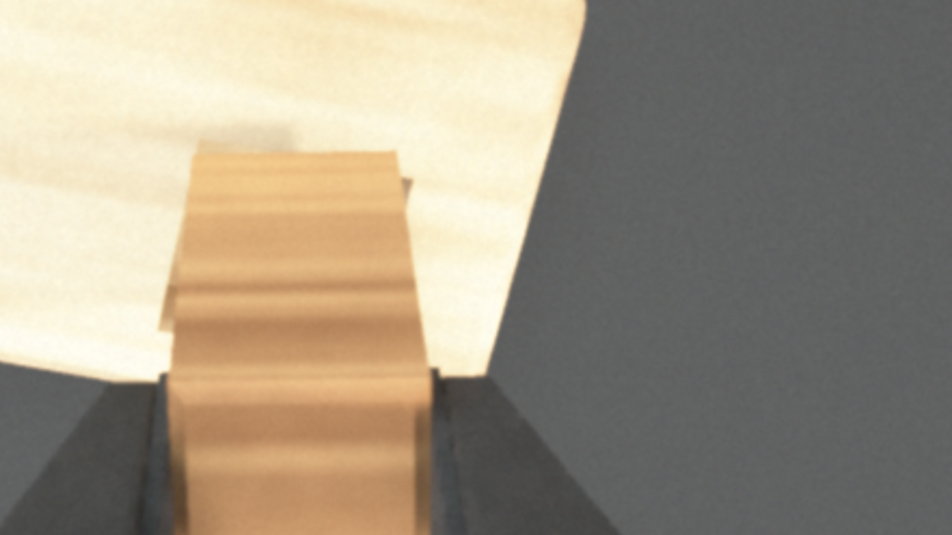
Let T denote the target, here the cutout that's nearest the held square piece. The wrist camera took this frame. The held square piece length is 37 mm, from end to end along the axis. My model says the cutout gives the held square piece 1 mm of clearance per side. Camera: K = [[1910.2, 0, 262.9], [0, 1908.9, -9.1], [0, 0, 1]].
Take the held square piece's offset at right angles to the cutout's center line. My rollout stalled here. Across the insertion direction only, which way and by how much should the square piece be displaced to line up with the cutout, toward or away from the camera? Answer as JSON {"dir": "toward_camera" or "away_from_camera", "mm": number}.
{"dir": "away_from_camera", "mm": 3.8}
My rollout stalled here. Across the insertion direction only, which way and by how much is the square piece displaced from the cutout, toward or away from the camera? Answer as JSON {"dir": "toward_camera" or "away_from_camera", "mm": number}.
{"dir": "toward_camera", "mm": 3.8}
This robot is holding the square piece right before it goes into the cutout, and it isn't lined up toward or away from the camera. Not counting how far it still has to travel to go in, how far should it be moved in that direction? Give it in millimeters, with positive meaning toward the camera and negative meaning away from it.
-3.8 mm
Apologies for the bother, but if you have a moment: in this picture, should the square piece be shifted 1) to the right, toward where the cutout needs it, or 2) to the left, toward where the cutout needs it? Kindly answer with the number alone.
2
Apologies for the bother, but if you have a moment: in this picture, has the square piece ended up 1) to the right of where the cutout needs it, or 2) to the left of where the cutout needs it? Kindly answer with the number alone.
1
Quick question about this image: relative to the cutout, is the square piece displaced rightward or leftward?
It's displaced rightward.
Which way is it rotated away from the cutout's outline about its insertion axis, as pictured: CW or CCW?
CCW
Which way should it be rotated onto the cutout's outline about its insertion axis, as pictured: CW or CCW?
CW
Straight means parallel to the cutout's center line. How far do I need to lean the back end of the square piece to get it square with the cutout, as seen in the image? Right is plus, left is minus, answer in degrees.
2°
